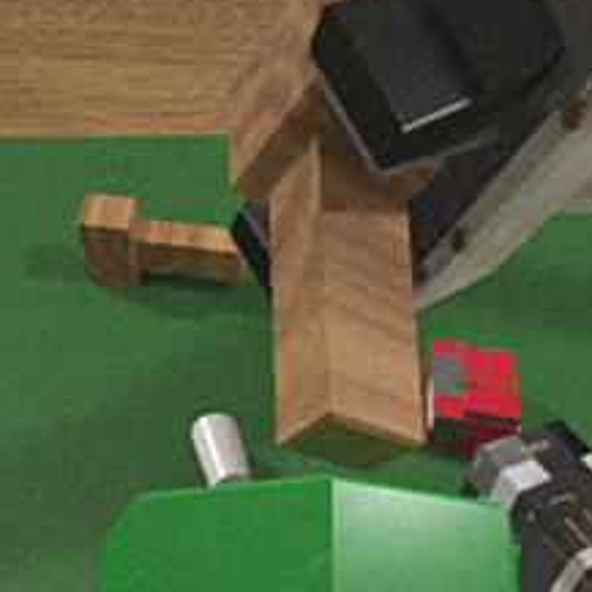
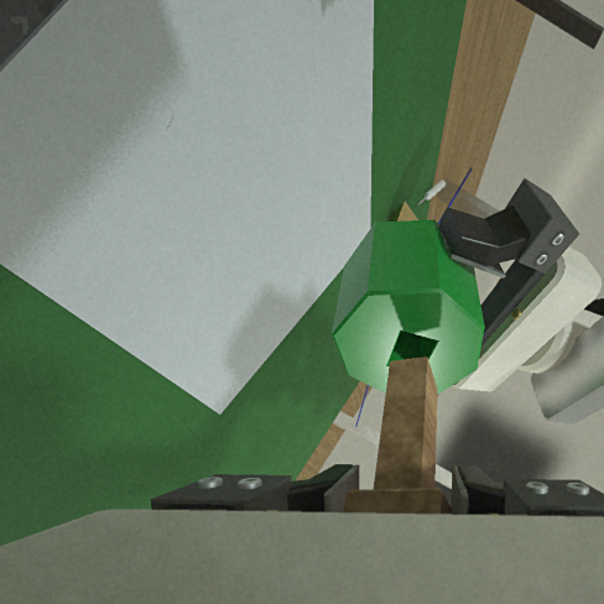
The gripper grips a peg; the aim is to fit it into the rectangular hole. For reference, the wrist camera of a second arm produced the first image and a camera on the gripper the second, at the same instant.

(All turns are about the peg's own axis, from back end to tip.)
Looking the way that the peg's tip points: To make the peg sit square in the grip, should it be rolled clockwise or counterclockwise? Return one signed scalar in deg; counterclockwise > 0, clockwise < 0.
-13
